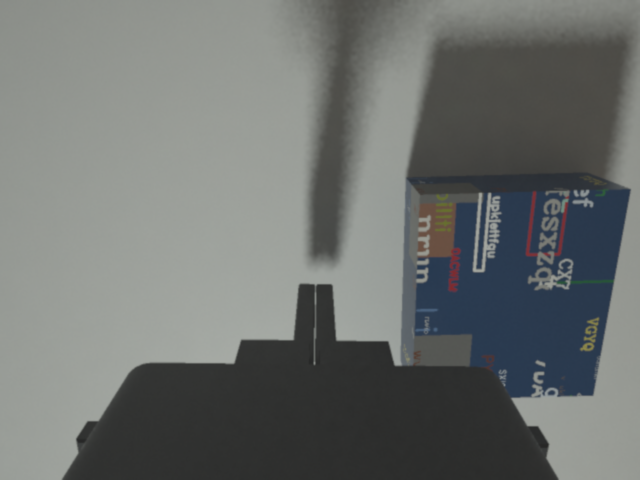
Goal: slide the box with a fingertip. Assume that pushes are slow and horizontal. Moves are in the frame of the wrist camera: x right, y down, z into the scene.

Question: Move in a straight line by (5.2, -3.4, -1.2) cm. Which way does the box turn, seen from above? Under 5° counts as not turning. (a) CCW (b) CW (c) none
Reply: b

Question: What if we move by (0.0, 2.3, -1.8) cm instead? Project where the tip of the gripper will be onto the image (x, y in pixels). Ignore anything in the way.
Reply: (314, 412)

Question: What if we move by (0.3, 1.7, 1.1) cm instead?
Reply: (325, 363)

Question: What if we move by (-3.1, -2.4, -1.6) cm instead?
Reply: (199, 238)
